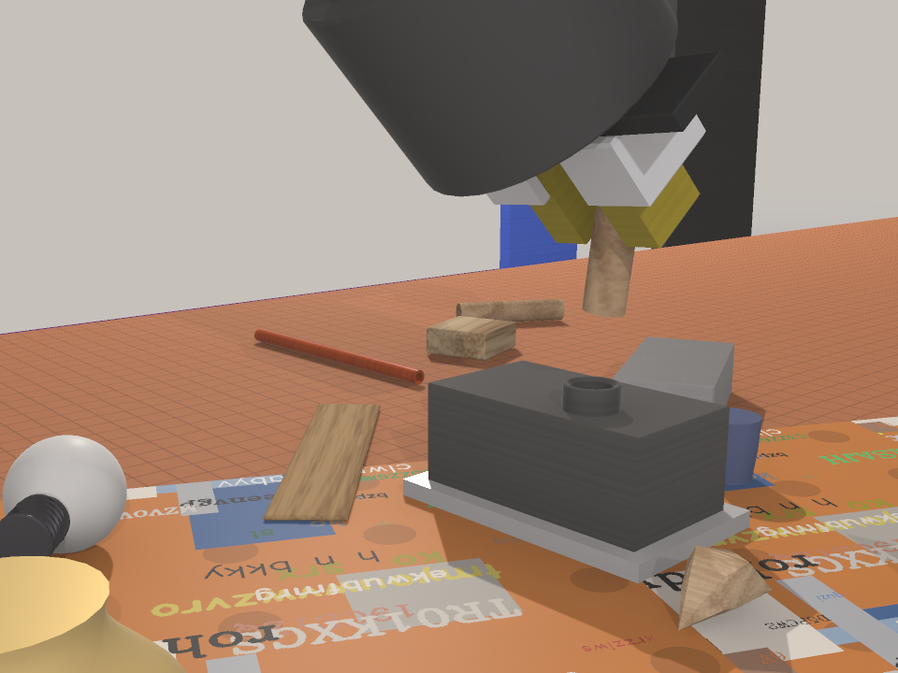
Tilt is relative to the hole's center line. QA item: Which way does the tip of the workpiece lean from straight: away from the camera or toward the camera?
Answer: The tip leans 7° away from the camera.
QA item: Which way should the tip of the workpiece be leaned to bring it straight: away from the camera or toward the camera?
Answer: The tip should be leaned 7° toward the camera.
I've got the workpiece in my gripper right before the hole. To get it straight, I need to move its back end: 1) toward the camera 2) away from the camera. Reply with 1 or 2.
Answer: 2
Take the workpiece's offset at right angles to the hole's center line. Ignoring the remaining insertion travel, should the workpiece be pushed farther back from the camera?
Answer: Yes.
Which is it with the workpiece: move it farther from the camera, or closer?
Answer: Move it farther from the camera, 2.5 mm.
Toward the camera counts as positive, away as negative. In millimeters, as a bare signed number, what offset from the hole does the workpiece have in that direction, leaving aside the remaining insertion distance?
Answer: 2.5
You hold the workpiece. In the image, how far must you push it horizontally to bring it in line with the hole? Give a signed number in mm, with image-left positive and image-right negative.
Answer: +2.9 mm
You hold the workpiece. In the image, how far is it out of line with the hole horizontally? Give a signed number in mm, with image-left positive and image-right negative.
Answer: -2.9 mm
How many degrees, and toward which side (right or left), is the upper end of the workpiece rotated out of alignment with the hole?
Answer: 6° to the right
